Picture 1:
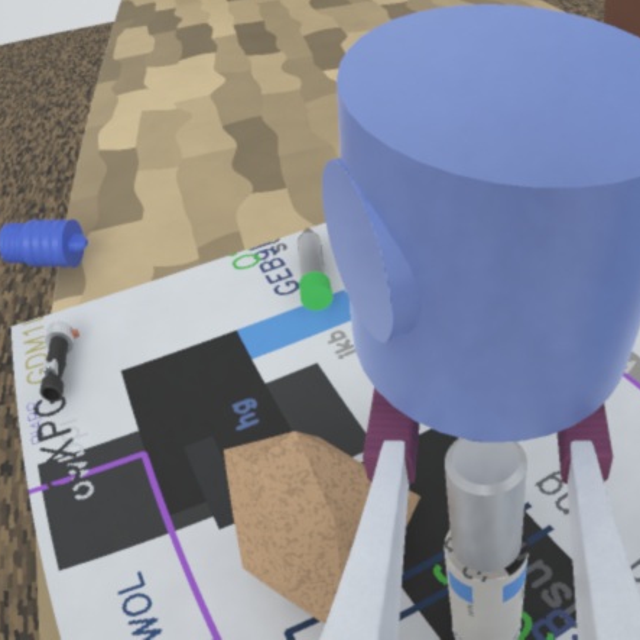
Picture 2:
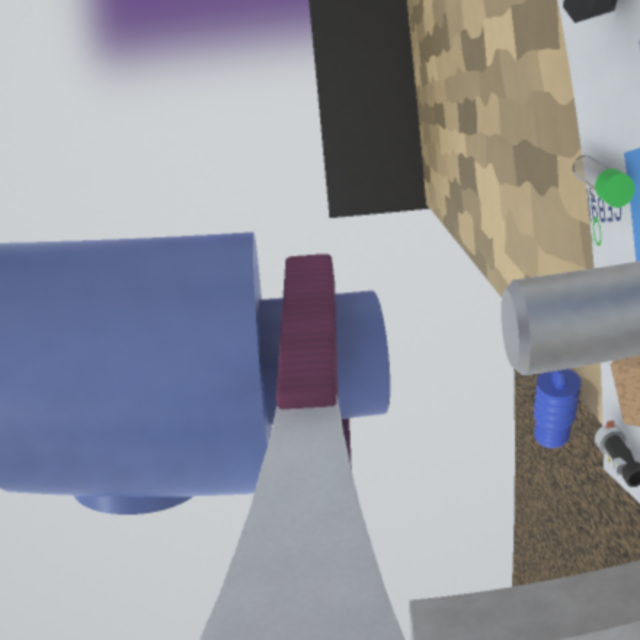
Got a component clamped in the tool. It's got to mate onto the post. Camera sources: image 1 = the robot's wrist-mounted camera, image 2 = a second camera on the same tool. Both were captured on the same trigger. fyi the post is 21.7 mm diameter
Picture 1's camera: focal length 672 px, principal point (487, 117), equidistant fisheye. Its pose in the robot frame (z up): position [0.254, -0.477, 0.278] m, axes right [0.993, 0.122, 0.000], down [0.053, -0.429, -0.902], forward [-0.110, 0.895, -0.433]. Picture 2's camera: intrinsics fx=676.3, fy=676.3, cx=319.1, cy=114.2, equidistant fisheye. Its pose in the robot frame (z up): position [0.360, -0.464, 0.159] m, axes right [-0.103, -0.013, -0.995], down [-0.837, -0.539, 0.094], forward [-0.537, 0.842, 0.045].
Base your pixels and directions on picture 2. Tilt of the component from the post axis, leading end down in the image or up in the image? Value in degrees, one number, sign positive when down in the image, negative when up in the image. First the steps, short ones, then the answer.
Leading end at (379, 352)
50 mm back along its center line: (148, 367)
If it were straight, that would be at (155, 364)
The difference has a component of 3.1 px down in the image
At about 4.44 px/mm, that's 3.1 / 4.44 = 0.7 mm
Its tail end leans asin(0.7 / 50) = 1° that way, so its leading end points up in the image
So: -1
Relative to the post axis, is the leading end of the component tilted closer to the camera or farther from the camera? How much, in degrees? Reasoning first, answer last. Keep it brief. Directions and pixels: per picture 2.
If it were straight, the component would be seen about 89° from end-on
It's seen about 82° from end-on
Its tail end leans 89 - 82 = 7° closer to the camera, so its leading end points farther from the camera
So: 7° farther
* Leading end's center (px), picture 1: (483, 393)
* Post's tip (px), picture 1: (486, 457)
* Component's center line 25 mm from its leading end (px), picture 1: (492, 323)
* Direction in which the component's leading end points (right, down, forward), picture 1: [-0.08, 0.85, 0.52]
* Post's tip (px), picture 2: (509, 328)
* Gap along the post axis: 29.2 mm
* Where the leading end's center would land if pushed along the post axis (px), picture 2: (511, 337)
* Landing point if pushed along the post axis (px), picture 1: (483, 464)
